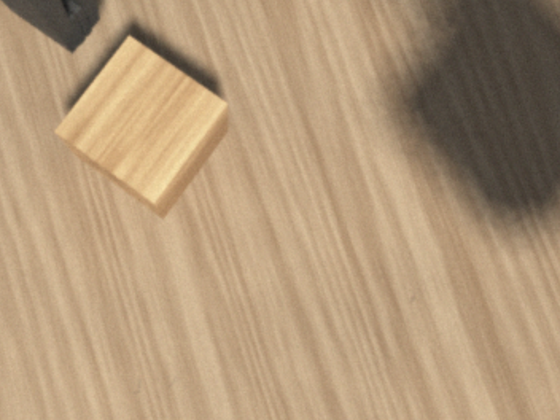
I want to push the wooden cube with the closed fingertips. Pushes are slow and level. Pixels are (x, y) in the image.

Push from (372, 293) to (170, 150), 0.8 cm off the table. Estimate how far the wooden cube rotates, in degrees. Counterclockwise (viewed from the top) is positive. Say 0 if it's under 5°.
0

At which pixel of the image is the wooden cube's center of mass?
(147, 131)

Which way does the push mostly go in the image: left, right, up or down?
left
